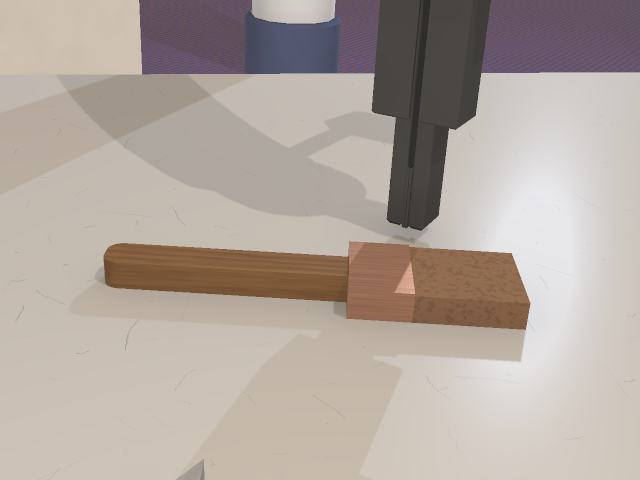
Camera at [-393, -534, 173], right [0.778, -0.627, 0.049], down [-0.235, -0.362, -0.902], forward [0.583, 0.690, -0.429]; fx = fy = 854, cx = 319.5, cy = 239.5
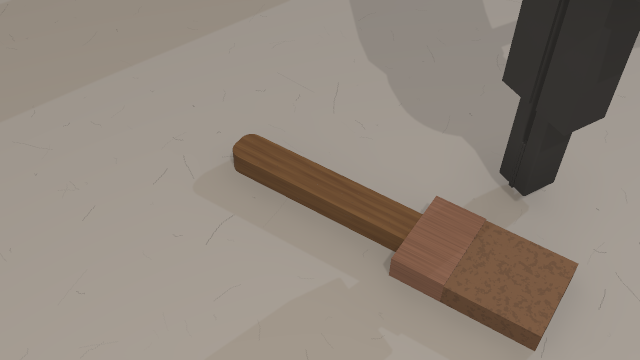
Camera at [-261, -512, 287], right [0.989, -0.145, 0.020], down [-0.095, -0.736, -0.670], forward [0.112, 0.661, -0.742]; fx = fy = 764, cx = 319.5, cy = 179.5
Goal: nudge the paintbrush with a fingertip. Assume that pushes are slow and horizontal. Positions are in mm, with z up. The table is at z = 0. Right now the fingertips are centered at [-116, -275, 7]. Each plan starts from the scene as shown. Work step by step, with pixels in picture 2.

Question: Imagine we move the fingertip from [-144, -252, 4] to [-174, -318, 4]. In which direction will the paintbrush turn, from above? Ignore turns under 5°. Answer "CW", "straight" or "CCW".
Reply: Center of mass: [415, 236]
Path: [460, 155] to [432, 264]
Looking along the push, its line passes 11 mm left of the center of mass.
Pushing on the left turns it clockwise.
Answer: CW

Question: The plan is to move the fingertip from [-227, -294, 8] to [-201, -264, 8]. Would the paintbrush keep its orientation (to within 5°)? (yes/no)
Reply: Center of mass: [415, 236]
Path: [310, 231] to [354, 178]
Looking along the push, its line passes 42 mm left of the center of mass.
Pushing on the left turns it clockwise.
Answer: no

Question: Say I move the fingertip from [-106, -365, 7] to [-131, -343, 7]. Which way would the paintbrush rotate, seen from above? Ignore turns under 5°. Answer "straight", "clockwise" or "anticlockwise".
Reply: Center of mass: [415, 236]
Path: [617, 334] to [543, 298]
The line of the push goes through the center of mass.
That leaves almost no lever to turn it.
Answer: straight

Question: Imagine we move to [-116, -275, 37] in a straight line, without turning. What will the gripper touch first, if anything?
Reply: Path of the gripper's tip: [525, 179] to [539, 136]
Height above the table: 7 mm to 37 mm
Nothing is in the way.
Answer: Nothing

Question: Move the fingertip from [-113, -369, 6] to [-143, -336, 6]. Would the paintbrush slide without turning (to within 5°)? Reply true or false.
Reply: Center of mass: [415, 236]
Path: [605, 344] to [513, 287]
Looking along the push, its line passes 4 mm right of the center of mass.
That leaves almost no lever to turn it.
Answer: true

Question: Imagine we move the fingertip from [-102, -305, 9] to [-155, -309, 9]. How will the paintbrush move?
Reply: Center of mass: [415, 236]
Path: [575, 221] to [470, 238]
Looking along the push, its line passes 8 mm left of the center of mass.
Pushing on the left turns it clockwise.
Answer: It slides, and turns clockwise by about 15° (seen from above).

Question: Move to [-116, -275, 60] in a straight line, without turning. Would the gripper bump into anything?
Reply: Path of the gripper's tip: [525, 179] to [551, 100]
Height above the table: 7 mm to 60 mm
Nothing is in the way.
Answer: No
